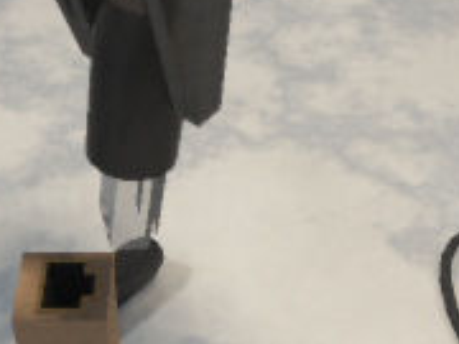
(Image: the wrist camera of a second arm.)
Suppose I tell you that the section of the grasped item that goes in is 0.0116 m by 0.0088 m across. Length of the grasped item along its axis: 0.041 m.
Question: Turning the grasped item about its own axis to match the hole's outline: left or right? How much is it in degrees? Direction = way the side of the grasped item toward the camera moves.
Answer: 13.9° left

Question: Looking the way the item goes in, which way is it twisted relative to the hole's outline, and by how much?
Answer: Counterclockwise, 13.9°

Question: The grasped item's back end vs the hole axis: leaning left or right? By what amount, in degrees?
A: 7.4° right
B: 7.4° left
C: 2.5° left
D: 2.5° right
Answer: A

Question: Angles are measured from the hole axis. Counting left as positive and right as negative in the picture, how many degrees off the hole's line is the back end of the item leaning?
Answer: -7.4°

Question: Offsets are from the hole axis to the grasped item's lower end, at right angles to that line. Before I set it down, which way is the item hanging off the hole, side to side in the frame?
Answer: Right

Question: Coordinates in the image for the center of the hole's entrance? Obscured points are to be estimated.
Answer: [63, 285]

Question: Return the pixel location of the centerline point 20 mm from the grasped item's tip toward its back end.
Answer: [133, 128]

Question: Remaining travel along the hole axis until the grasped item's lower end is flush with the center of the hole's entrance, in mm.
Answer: 13 mm

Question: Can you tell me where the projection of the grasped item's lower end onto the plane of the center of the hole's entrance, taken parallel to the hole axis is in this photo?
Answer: [127, 282]
